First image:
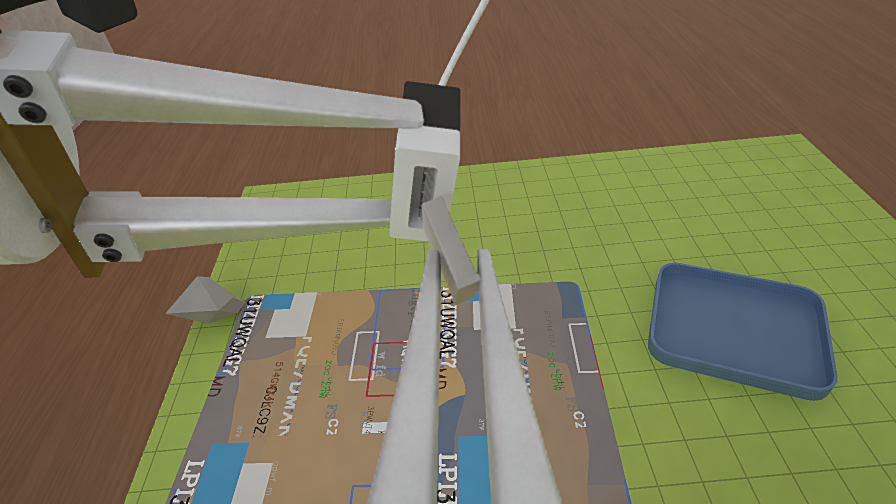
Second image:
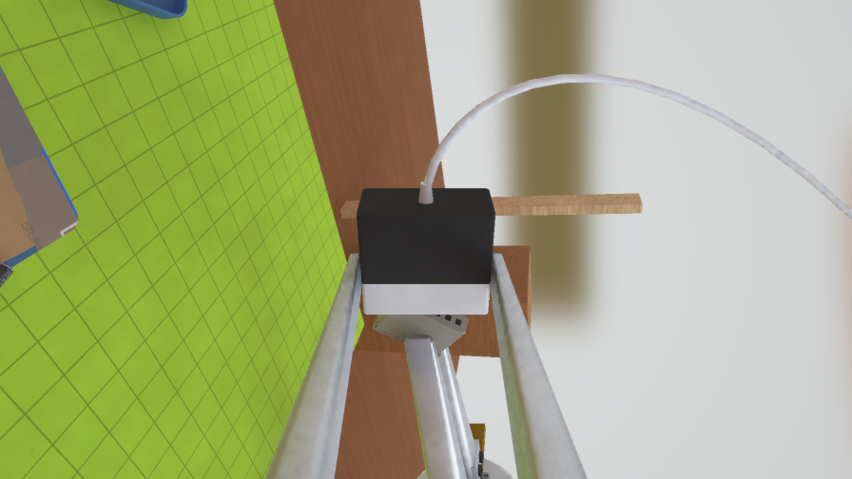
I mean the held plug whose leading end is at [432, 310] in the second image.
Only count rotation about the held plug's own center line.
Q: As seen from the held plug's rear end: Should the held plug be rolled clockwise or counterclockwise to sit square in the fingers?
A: Counterclockwise
